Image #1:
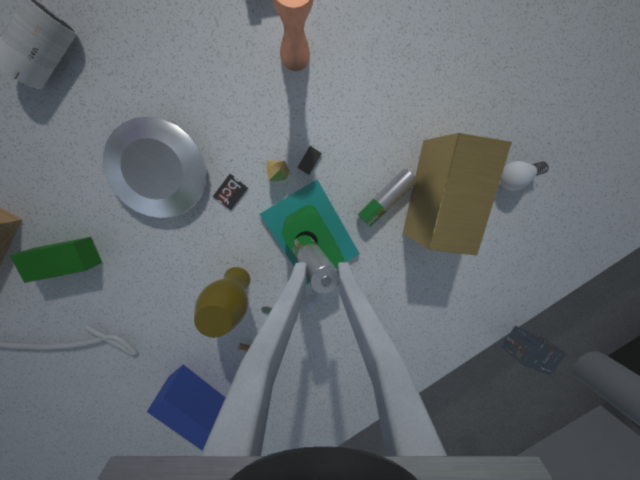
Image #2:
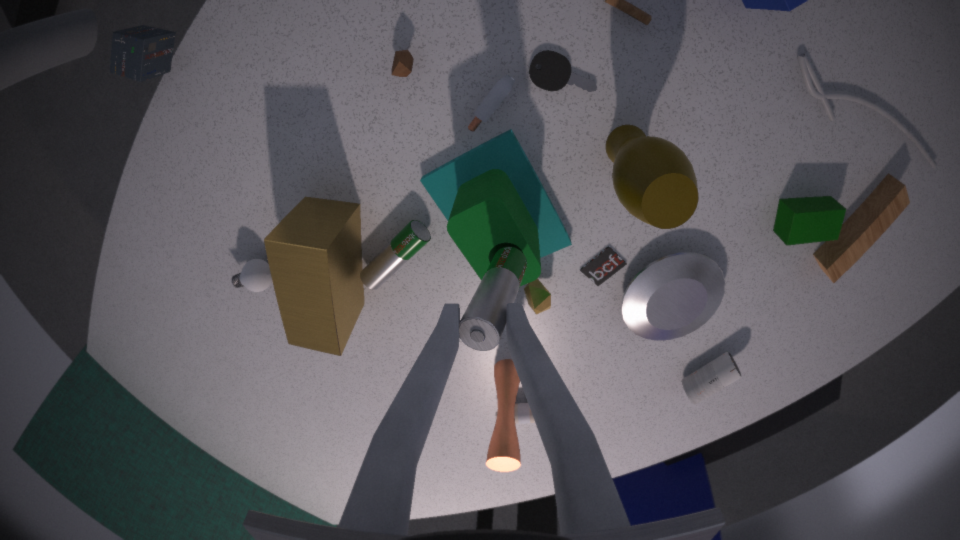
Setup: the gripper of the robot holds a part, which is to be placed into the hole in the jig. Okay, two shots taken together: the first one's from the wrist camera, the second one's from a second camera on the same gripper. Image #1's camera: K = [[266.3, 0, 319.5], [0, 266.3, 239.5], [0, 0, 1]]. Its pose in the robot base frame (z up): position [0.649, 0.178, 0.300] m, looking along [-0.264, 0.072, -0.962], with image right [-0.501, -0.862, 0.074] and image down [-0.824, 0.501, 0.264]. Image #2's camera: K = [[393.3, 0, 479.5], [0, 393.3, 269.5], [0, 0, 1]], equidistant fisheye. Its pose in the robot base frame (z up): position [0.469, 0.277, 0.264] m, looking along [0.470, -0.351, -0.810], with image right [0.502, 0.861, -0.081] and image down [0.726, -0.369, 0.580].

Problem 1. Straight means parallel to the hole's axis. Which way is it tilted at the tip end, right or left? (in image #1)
left
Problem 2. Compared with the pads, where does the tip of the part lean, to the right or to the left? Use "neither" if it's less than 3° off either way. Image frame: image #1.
left
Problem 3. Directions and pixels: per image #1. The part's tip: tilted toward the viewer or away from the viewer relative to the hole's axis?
toward
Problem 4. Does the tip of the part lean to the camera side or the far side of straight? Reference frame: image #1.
It leans to the camera side, by 4°.
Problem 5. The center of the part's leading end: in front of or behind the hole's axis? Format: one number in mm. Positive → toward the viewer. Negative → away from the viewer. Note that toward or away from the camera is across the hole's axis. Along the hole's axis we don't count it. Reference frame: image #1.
-1.3
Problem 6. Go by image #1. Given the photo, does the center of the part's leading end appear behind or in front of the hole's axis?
behind
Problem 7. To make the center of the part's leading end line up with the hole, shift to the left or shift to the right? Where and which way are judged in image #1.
right
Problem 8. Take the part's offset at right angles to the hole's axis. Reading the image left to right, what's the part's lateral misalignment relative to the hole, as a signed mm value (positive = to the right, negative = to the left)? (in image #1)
-2.7 mm
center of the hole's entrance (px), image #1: (306, 242)
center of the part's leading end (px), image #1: (303, 246)
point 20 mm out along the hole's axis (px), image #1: (306, 248)
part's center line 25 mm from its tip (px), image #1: (310, 256)
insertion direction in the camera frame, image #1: [-0.07, -0.26, 0.96]
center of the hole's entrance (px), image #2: (506, 257)
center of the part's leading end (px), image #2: (510, 261)
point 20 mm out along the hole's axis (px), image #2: (505, 276)
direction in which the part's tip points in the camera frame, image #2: [0.28, -0.51, 0.81]
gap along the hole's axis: 6.3 mm
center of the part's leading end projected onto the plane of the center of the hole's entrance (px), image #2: (510, 256)
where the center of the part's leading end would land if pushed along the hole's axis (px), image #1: (303, 244)
